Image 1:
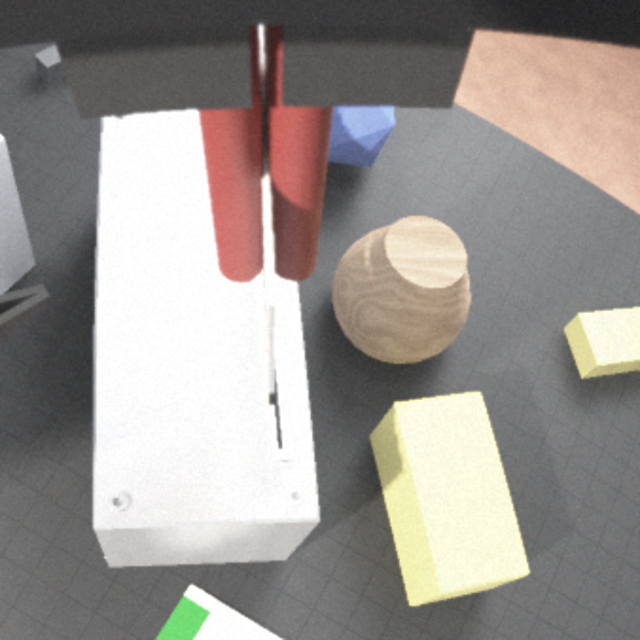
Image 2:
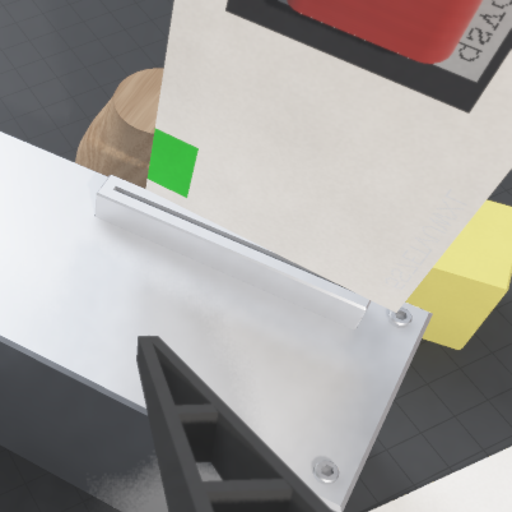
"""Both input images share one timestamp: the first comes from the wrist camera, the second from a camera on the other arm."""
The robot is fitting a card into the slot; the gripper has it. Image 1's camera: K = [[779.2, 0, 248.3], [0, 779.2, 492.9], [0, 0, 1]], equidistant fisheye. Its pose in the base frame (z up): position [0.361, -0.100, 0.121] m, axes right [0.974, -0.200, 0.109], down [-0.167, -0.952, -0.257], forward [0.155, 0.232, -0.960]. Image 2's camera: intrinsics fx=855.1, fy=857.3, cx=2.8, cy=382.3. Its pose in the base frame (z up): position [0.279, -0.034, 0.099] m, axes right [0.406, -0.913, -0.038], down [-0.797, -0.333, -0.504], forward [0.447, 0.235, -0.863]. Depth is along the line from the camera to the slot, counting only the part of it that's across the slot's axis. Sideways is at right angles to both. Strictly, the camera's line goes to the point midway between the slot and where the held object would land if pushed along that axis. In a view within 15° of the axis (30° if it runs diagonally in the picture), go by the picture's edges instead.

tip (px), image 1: (265,360)
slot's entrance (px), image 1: (271,337)
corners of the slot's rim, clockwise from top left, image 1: (261,243), (266,243), (282,444), (277,445)
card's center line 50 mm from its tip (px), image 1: (264,250)
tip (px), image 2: (266,247)
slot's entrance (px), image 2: (231,237)
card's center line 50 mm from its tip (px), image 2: (343,65)
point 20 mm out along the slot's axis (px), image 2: (252,167)
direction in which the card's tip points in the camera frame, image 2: [0.07, 0.37, 0.92]
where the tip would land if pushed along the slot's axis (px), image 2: (261,260)
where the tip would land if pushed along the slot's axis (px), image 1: (263,368)

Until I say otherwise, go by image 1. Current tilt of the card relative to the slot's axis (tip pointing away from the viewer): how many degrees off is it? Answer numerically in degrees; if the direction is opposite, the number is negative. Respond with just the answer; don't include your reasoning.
+5

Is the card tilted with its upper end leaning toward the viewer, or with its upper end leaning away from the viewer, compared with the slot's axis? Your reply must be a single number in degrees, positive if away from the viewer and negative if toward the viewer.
-5

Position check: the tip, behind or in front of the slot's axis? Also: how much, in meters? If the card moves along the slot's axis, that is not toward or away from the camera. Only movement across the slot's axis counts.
in front, 0.0081 m

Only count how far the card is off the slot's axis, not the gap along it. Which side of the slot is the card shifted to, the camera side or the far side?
The camera side, 8.1 mm.

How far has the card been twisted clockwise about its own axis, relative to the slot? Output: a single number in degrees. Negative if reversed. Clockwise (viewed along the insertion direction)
+2

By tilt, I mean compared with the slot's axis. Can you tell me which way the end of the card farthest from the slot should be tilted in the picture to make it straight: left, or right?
Right

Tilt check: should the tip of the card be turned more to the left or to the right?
left

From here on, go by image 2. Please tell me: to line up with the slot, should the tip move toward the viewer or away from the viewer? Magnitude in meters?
away, 0.0038 m

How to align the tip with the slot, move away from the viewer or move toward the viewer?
away
